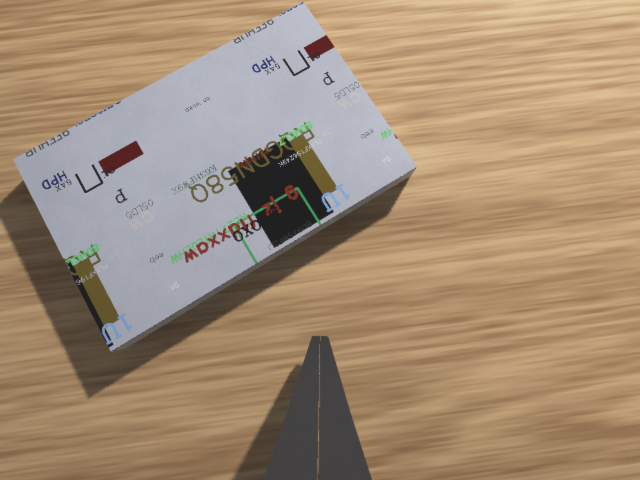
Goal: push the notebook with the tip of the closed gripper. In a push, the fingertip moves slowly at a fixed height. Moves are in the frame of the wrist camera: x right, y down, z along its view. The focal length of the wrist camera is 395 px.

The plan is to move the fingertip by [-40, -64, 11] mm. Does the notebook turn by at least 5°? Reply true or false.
false

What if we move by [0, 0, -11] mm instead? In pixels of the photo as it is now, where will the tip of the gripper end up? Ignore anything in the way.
[320, 347]

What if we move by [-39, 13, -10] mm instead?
[223, 379]
